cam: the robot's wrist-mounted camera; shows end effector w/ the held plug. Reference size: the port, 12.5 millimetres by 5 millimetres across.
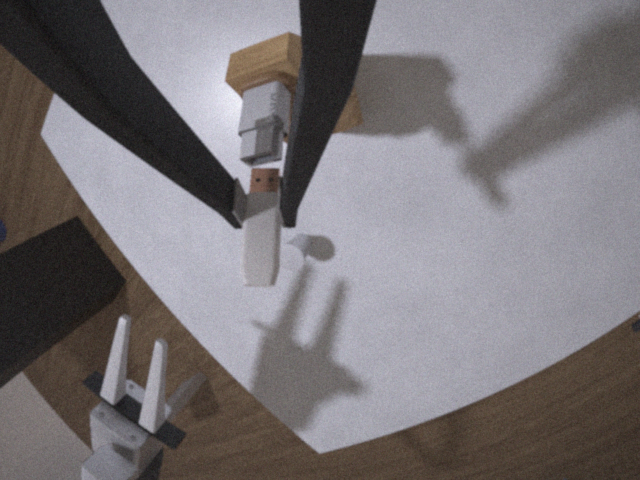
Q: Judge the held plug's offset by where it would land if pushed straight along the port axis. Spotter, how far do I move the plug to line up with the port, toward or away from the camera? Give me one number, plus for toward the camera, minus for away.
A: -2.1 mm

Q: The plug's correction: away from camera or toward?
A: Away from the camera.

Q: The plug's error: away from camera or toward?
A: Toward the camera.

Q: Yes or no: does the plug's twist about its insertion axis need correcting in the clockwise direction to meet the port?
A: No

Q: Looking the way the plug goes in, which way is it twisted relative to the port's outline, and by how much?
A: Clockwise, 22.9°

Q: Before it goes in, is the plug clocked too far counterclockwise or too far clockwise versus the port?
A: clockwise

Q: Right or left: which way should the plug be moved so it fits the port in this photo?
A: left

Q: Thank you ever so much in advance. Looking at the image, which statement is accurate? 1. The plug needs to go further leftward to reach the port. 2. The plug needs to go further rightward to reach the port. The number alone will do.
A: 1
